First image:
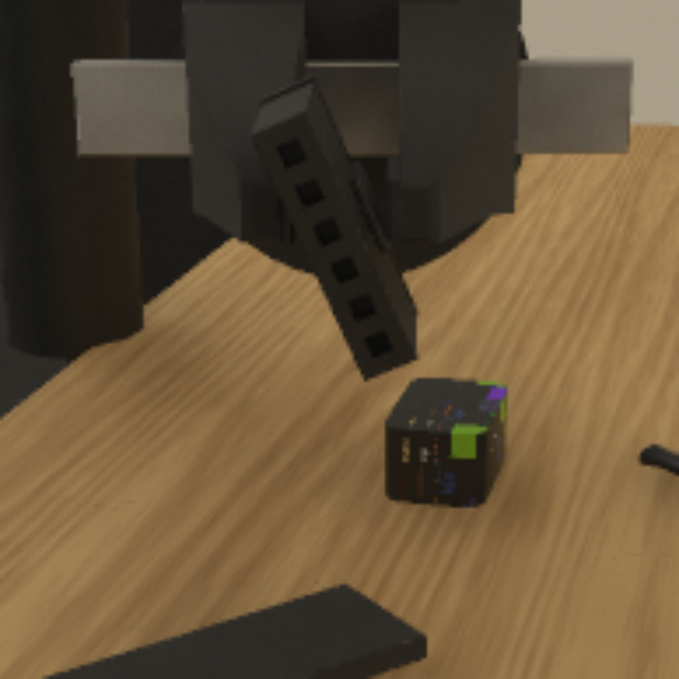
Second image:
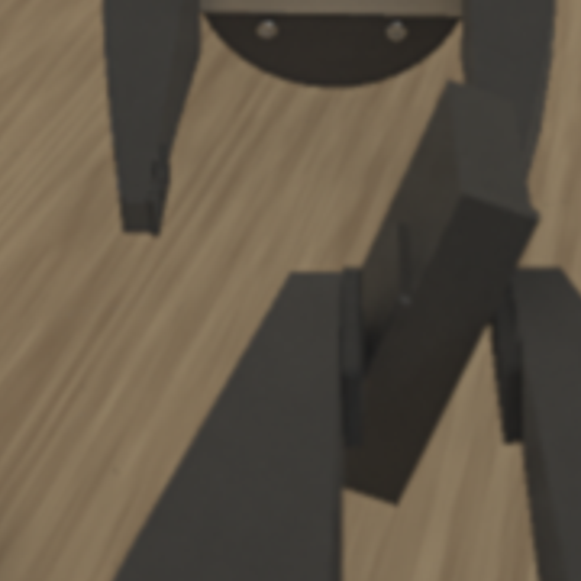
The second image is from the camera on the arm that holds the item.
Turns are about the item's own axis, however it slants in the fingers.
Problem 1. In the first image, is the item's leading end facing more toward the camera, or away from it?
Toward
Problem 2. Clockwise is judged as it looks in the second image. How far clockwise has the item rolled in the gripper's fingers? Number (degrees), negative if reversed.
23
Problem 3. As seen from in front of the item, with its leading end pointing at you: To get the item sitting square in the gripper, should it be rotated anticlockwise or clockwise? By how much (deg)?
Clockwise, 23°
